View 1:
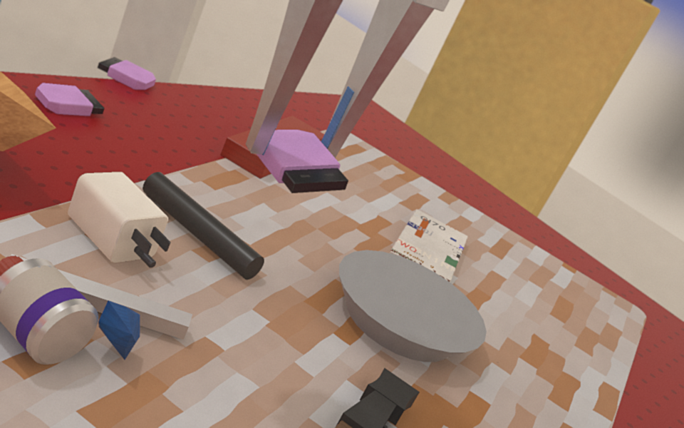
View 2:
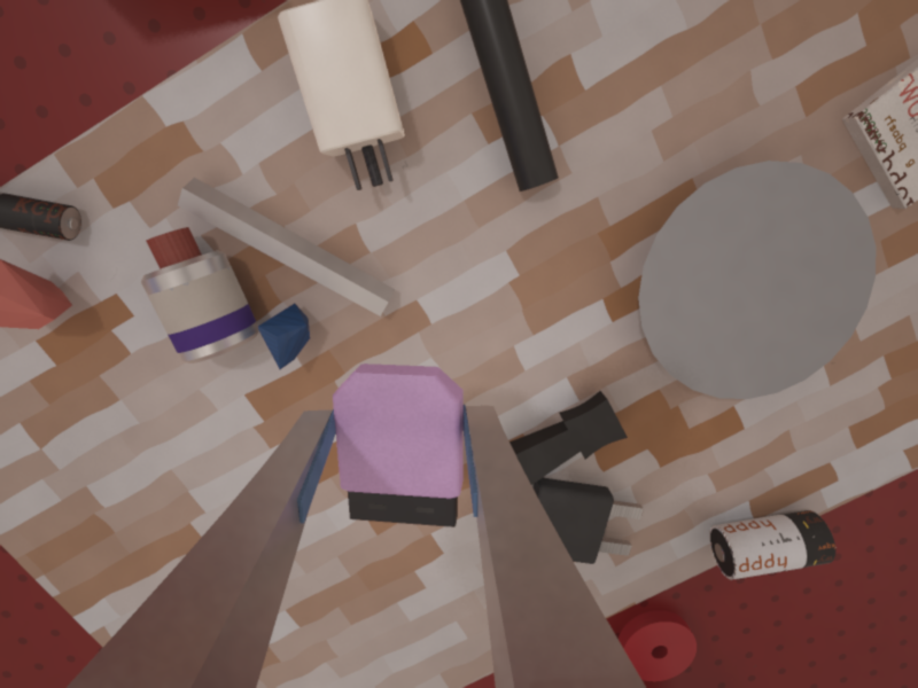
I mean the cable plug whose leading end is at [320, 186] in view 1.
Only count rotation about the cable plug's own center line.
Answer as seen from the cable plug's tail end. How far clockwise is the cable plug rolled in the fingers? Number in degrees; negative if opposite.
10

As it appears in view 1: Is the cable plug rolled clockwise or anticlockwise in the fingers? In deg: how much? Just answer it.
anticlockwise, 10°
